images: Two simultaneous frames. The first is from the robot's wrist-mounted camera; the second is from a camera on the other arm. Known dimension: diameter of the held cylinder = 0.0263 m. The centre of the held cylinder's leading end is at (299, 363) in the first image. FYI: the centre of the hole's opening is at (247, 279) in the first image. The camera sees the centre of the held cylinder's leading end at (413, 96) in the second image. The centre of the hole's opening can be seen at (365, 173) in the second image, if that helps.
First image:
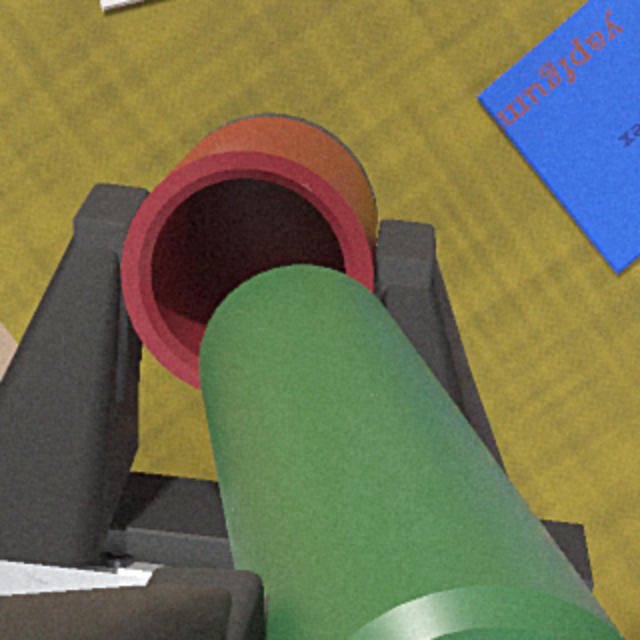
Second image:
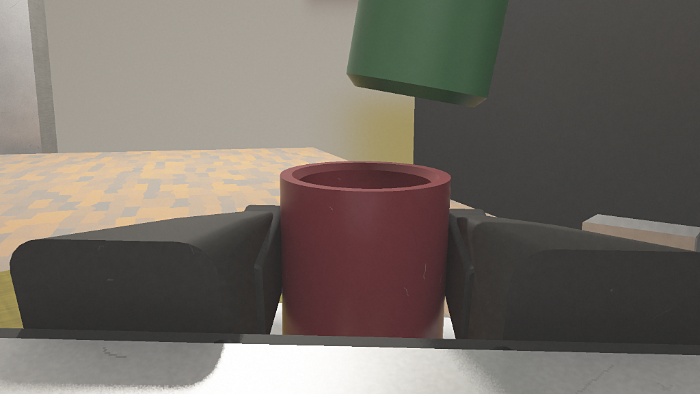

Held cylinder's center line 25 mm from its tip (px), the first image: (322, 416)
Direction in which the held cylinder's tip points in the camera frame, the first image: [-0.16, -0.34, 0.92]
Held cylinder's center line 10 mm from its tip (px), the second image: (424, 41)
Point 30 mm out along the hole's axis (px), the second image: (367, 20)
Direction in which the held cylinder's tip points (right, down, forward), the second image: [-0.17, 0.97, 0.20]
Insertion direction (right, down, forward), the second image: [-0.01, 0.98, 0.22]
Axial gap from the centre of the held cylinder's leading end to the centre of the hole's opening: 15.9 mm
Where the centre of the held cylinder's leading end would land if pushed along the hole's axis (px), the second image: (410, 180)
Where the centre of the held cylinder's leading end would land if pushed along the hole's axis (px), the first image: (306, 334)
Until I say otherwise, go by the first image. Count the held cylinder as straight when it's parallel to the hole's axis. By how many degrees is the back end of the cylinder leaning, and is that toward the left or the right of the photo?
9°, toward the right.
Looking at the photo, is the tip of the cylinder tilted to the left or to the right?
To the left.
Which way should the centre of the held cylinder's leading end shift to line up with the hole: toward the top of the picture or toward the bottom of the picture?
Up
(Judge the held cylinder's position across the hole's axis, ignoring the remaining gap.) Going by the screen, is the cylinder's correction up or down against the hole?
The correction is up on the screen.
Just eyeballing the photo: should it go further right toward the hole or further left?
It should go further left.
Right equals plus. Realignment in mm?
-7.9 mm
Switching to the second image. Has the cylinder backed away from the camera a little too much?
No
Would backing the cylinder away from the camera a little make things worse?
No
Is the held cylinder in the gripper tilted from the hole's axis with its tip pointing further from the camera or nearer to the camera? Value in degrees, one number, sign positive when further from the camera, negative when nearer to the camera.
-2
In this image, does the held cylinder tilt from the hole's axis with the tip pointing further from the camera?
No
